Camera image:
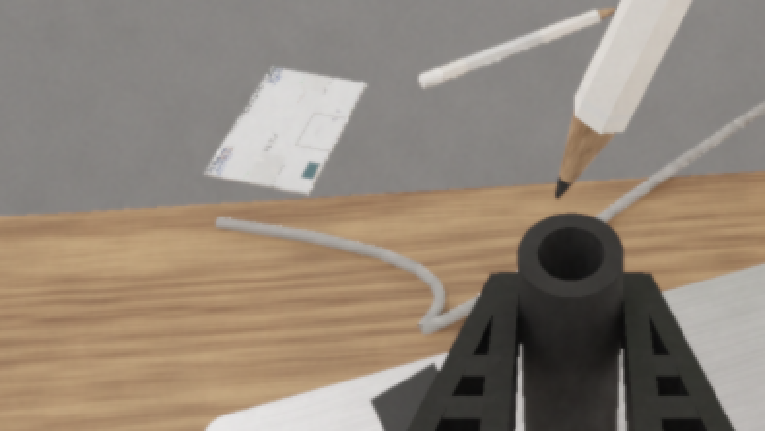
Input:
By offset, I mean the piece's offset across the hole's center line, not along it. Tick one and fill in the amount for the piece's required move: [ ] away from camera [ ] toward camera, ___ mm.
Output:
Toward camera, 3 mm

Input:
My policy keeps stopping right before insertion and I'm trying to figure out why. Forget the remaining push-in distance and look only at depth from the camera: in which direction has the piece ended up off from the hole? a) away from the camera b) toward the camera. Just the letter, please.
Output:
a

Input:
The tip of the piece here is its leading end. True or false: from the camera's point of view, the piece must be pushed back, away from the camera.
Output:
False

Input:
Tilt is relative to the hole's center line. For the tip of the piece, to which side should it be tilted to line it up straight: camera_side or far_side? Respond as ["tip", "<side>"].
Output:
["tip", "far_side"]

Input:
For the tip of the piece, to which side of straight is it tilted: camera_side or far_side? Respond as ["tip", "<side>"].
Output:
["tip", "camera_side"]

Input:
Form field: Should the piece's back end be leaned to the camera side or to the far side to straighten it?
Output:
The back end should be leaned 3° to the camera side.

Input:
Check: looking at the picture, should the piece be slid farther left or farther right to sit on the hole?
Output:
Farther right

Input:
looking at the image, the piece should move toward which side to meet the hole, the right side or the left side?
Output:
the right side

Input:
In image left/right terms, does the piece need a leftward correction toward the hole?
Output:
No

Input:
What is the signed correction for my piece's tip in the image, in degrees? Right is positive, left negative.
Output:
22°
